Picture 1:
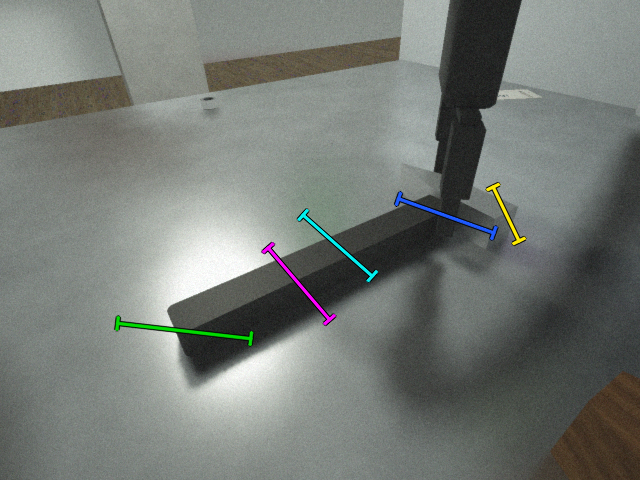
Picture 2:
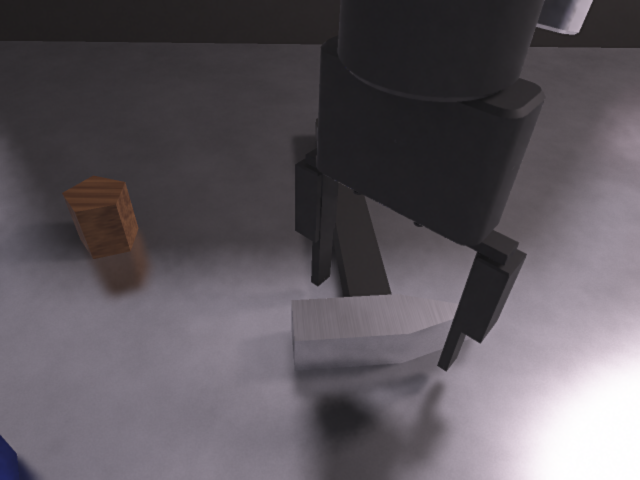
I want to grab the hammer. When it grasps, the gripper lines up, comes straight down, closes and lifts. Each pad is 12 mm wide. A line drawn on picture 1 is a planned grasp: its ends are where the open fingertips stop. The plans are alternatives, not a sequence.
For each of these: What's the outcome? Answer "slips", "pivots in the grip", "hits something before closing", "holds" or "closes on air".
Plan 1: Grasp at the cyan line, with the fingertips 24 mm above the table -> closes on air
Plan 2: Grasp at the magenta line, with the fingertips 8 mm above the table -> pivots in the grip
